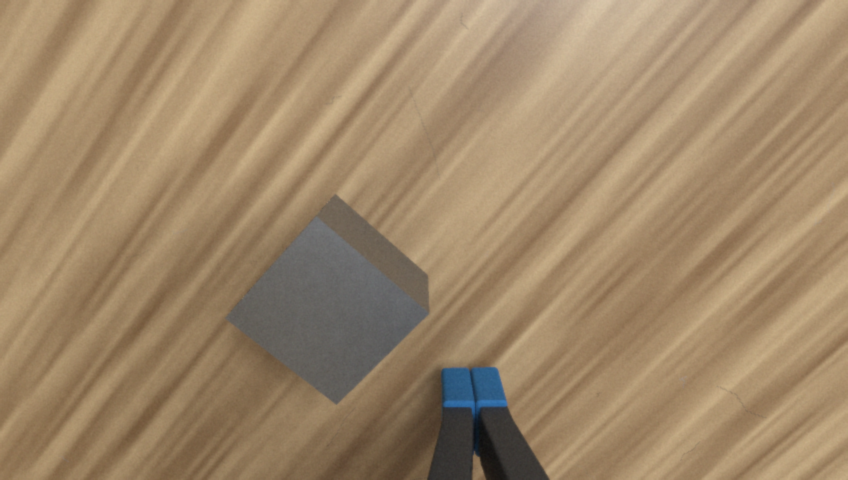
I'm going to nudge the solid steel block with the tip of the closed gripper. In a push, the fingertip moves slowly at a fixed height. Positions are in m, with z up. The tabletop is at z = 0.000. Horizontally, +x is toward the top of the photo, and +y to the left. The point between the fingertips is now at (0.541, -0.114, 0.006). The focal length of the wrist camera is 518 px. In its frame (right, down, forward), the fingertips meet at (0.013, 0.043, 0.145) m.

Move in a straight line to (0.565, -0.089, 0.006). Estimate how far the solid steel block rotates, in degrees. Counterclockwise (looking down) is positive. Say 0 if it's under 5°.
0
